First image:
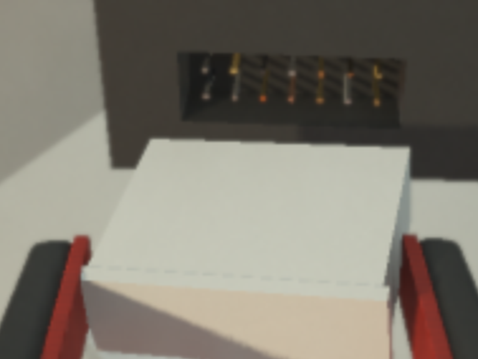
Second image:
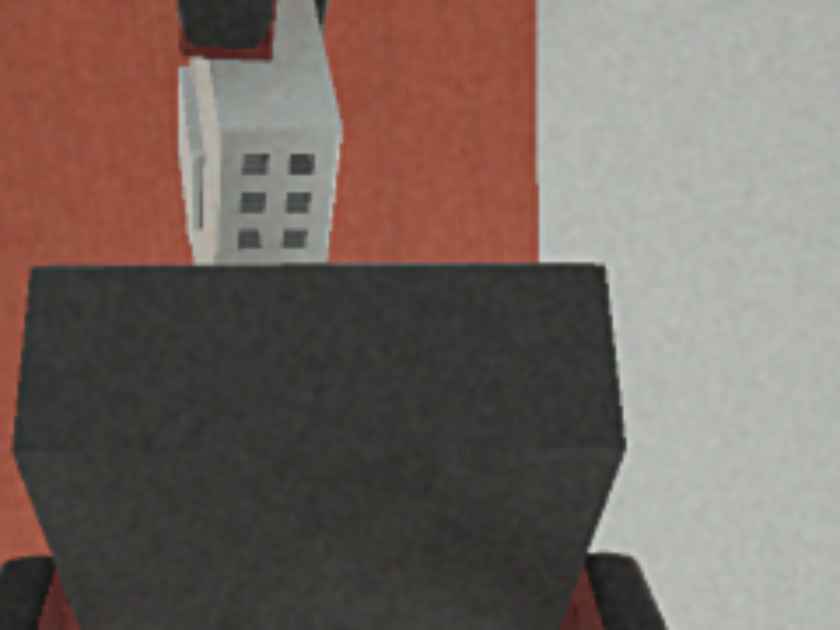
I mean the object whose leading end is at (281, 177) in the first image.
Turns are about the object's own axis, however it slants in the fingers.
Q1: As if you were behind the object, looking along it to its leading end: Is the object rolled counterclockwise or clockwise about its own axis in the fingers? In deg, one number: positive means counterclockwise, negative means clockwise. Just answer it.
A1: 7
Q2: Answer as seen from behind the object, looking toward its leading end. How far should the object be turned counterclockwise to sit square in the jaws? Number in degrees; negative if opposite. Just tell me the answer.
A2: -7
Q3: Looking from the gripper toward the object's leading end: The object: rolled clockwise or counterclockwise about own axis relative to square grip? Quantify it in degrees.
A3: Counterclockwise, 7°
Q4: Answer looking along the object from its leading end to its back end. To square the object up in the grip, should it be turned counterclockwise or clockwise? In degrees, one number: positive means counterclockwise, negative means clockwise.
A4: 7
